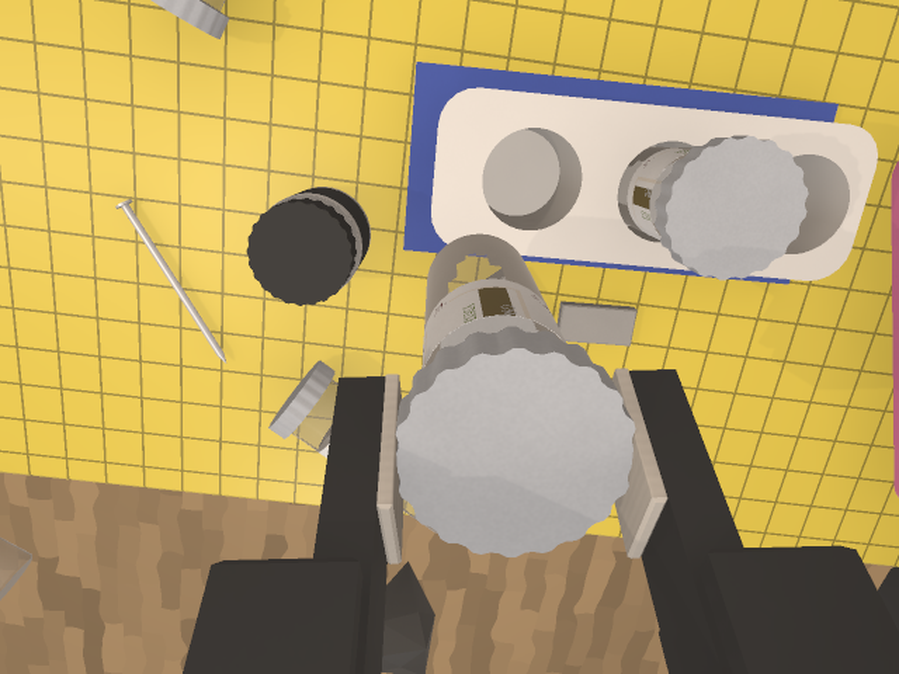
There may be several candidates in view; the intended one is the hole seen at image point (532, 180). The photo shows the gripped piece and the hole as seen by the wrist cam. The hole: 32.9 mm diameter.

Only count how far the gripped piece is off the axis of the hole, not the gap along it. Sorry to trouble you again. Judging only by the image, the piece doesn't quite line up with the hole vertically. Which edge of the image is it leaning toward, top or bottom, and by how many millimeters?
Bottom, 25.8 mm
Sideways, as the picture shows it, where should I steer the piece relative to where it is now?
Further right
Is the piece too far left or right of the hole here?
left
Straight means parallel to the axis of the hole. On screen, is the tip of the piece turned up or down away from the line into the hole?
up
